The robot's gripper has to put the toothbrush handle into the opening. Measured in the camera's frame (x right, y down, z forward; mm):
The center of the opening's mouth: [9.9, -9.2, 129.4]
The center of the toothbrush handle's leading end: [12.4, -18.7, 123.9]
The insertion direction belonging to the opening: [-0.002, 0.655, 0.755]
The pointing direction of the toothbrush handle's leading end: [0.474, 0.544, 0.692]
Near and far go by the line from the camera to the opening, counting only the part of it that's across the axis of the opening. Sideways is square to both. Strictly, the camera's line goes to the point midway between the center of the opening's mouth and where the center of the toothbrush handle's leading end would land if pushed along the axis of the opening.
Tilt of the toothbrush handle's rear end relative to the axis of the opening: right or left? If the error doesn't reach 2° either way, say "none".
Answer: left
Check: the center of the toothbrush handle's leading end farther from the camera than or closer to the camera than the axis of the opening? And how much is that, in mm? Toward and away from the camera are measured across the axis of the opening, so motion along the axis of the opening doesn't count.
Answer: farther, 3.8 mm
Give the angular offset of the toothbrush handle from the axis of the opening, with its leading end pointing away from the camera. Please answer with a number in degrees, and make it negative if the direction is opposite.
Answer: 6
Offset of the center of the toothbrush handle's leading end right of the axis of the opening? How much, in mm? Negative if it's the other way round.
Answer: 2.0
